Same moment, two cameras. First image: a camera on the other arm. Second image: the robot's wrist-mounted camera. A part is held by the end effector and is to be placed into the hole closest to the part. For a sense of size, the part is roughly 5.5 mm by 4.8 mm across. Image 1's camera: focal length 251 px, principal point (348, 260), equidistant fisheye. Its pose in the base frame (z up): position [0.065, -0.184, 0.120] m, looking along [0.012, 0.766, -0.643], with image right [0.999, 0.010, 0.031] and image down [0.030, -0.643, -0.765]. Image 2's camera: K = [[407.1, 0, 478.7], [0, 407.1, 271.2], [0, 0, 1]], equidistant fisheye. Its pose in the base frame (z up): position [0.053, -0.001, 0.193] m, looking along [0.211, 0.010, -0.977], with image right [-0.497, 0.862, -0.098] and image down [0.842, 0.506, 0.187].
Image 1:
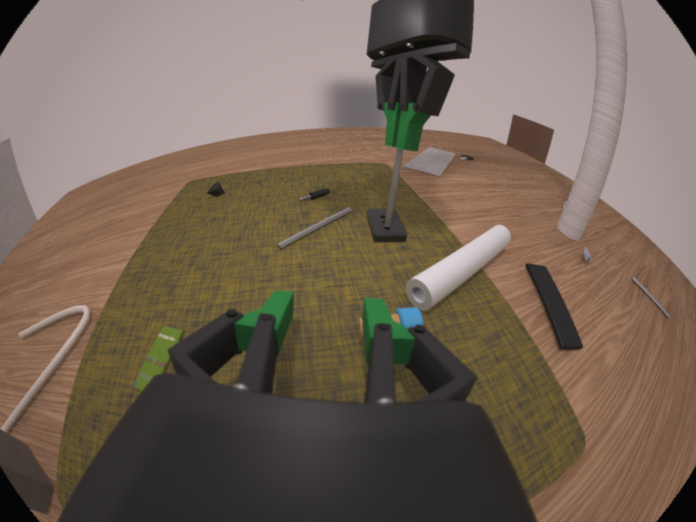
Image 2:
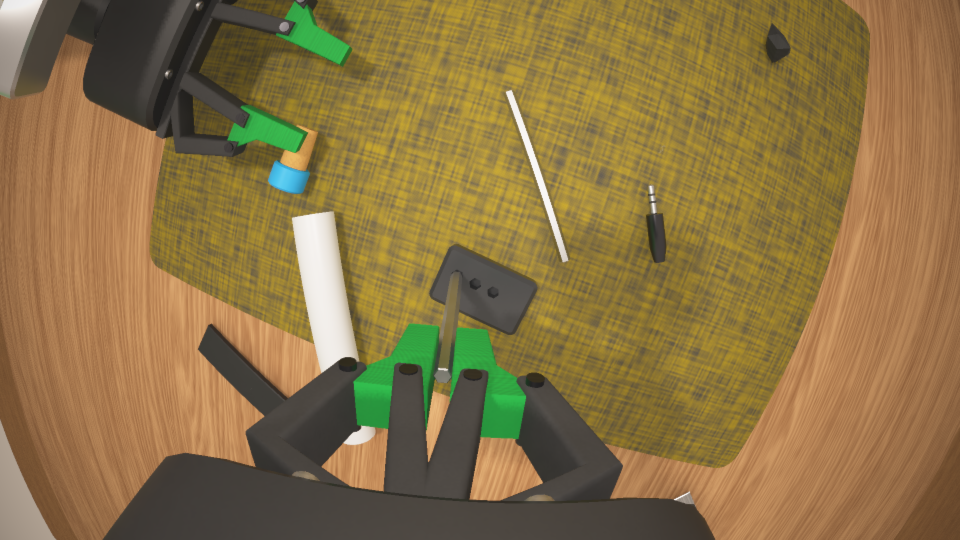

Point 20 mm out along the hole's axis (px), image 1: (390, 206)
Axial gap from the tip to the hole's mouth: 2 mm
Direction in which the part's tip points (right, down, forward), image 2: [-0.01, -0.31, 0.95]
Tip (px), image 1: (387, 226)
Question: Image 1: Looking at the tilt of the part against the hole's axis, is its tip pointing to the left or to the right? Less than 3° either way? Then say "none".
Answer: none
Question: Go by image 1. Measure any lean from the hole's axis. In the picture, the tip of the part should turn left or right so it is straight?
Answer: right
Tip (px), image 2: (456, 276)
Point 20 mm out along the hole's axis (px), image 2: (450, 284)
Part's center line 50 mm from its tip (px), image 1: (397, 167)
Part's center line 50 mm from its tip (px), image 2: (450, 322)
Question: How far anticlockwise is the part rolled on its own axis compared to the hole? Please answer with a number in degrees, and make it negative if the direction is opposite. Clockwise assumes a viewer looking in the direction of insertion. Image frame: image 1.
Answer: 19
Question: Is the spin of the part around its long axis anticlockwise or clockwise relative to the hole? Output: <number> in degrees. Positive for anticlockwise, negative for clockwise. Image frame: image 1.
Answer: 19
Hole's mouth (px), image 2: (457, 275)
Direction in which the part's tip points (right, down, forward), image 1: [-0.09, 0.85, 0.52]
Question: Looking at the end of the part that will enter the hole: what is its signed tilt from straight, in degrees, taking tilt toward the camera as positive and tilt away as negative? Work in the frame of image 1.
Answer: 9°
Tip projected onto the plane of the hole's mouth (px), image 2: (457, 275)
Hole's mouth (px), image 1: (387, 227)
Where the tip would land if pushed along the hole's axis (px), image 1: (387, 227)
